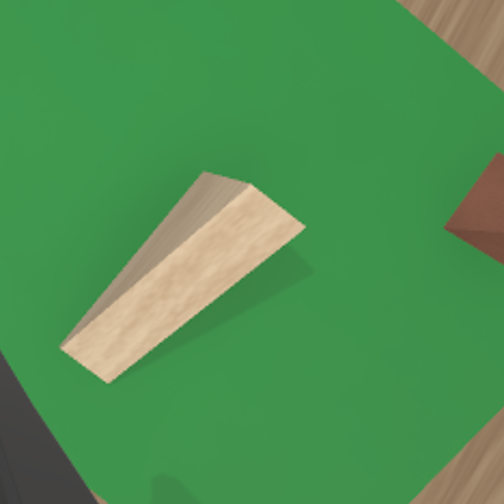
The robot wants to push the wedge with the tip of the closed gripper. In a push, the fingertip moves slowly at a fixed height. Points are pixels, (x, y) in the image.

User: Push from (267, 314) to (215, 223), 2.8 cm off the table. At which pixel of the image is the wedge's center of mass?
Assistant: (188, 260)

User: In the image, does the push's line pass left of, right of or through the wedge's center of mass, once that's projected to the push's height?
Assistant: Right of it

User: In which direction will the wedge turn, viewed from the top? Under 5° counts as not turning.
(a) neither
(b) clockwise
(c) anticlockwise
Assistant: c
